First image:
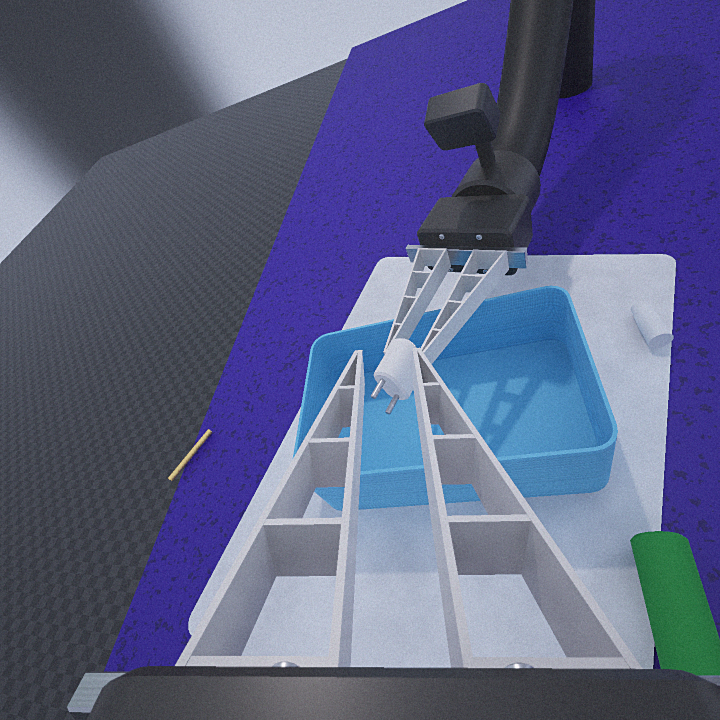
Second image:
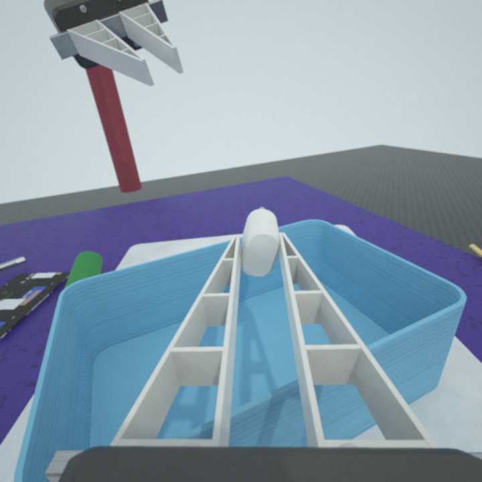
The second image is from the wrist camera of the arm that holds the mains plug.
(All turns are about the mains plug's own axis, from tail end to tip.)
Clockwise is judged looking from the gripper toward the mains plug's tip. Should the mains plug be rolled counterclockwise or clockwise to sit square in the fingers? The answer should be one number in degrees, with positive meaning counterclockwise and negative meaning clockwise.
17
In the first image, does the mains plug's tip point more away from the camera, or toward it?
toward
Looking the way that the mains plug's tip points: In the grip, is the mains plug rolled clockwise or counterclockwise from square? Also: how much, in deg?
17 degrees clockwise
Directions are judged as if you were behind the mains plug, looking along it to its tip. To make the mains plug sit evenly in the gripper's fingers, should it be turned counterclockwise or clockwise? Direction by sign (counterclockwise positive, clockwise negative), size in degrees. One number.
17
